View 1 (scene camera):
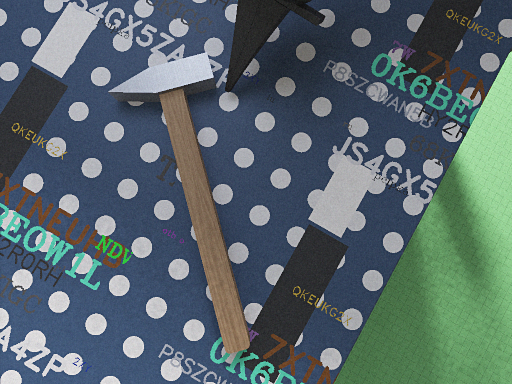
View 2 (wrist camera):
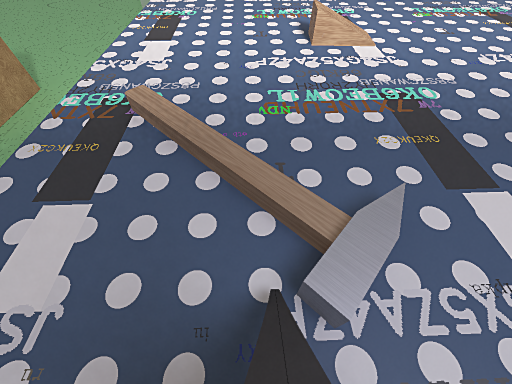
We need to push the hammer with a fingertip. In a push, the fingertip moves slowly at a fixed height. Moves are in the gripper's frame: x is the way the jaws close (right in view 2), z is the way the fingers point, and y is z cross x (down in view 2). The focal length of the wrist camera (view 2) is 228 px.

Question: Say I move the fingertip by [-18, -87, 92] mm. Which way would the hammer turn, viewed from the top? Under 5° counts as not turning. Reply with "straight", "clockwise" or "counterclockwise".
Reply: clockwise

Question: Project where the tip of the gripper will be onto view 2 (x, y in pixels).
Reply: [250, 145]
